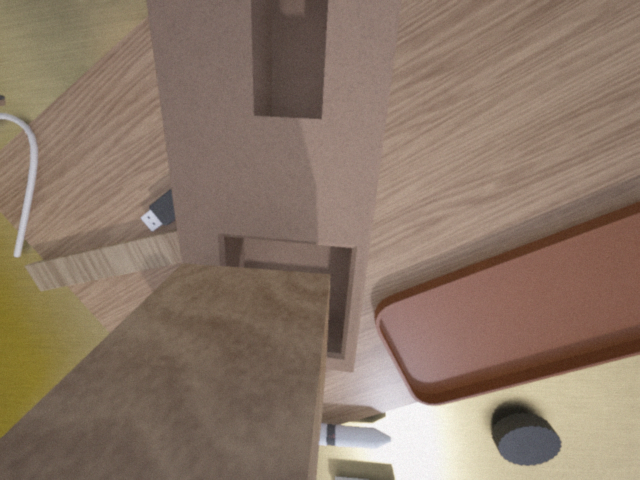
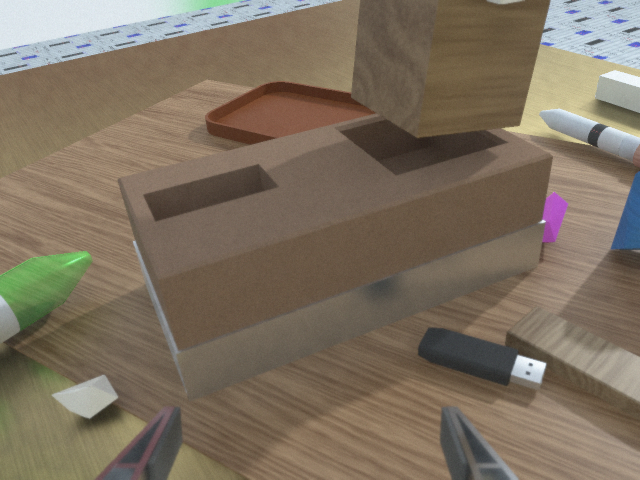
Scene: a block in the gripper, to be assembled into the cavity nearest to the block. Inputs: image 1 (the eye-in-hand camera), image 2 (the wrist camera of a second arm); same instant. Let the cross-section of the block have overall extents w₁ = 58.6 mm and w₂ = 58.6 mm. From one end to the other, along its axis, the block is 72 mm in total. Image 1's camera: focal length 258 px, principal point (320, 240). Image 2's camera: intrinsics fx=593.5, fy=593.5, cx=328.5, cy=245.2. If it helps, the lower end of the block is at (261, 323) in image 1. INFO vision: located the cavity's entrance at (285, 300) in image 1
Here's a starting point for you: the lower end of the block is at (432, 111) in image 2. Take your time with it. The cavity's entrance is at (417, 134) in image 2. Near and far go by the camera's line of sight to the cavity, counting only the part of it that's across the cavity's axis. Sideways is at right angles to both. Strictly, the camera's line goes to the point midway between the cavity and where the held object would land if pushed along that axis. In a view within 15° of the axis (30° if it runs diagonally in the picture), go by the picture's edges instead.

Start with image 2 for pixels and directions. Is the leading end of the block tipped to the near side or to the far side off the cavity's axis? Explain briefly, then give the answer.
If it were straight, the block would be seen about 68° from end-on
It's seen about 73° from end-on
Its tail end leans 73 - 68 = 5° to the far side, so its leading end points to the near side
=> near side

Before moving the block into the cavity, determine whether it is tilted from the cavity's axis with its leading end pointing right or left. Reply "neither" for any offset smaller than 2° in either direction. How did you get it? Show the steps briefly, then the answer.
Leading end at (432, 111)
30 mm back along its center line: (443, 48)
If it were straight, that would be at (435, 49)
The difference has a component of 8.0 px right
At about 2.22 px/mm, that's 8.0 / 2.22 = 3.6 mm
Its tail end leans asin(3.6 / 30) = 7° that way, so its leading end points left
=> left

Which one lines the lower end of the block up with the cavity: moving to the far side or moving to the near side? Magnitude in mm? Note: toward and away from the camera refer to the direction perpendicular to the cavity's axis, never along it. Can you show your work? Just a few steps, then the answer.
Image 2: leading end at (432, 111), cavity at (417, 134)
Image 1: leading end at (261, 323), cavity at (285, 300)
Let g be the gap along the axis, d the offset away from image 2's camera, and s the offset to the right in image 2
s ≈ 7.0 mm
In image 2 it looks 10.9 mm out along the axis: 0.91 g + 0.41 d - 0.01 s = 10.9
In image 1 it looks -5.7 mm across the axis (right is positive): 0.96 d - 0.27 s = -5.7
Solving: g = 13.8 mm, d = -4.0 mm
=> 4.0 mm to the far side

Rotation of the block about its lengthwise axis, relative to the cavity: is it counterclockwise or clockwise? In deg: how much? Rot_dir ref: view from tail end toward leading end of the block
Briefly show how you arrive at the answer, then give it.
Across its leading end, its midline runs from (381, 116) to (479, 107)
Matched to the cavity, that would run from (380, 116) to (480, 107)
So it's rolled about 1° counterclockwise
=> 1° counterclockwise
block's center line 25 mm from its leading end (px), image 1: (240, 375)
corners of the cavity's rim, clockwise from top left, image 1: (221, 237), (352, 249), (341, 356), (229, 342)
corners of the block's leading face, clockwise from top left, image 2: (350, 98), (444, 90), (519, 126), (416, 138)
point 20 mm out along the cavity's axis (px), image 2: (418, 96)
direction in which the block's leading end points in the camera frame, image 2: [-0.07, 0.86, 0.50]
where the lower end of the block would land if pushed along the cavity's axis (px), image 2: (431, 138)
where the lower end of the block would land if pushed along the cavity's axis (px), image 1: (270, 305)

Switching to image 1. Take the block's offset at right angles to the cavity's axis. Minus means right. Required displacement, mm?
-5.5 mm
